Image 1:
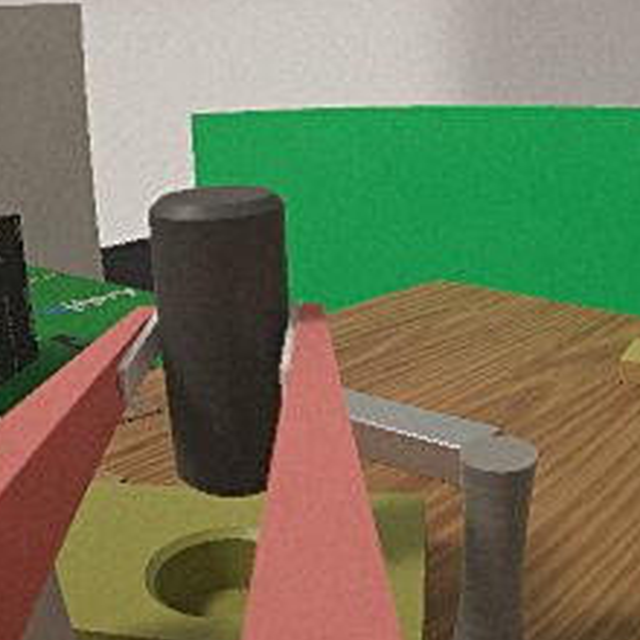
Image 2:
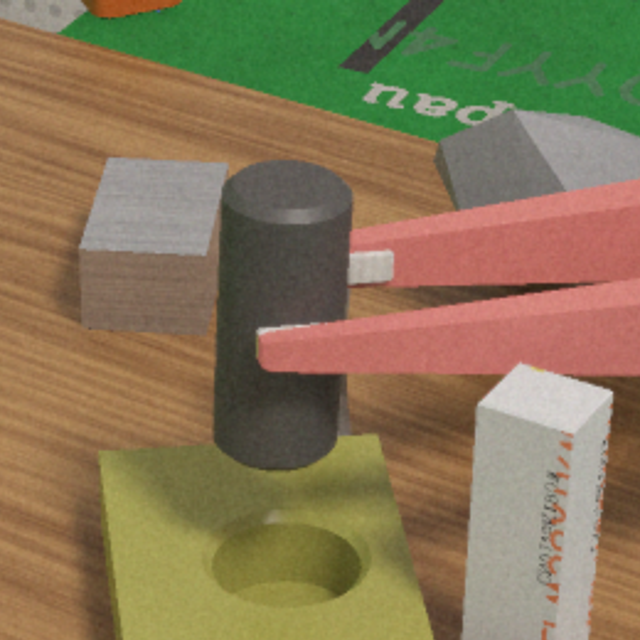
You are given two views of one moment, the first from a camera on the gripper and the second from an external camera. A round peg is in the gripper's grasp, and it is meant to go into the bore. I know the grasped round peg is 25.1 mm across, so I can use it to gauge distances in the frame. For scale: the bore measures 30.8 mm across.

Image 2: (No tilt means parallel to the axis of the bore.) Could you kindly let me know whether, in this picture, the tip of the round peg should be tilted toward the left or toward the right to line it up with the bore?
The tip should be tilted toward the right.
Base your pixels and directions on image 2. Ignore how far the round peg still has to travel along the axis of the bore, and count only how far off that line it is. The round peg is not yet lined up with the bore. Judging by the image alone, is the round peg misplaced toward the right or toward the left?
Toward the left
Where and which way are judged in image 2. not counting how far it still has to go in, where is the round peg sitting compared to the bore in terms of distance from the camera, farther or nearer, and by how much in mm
farther, 5.4 mm
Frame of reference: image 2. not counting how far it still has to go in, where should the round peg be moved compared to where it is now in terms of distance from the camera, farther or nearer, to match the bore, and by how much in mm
nearer, 5.4 mm
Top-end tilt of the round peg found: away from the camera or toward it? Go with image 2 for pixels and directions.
The top end is tilted 1.7° away from the camera.
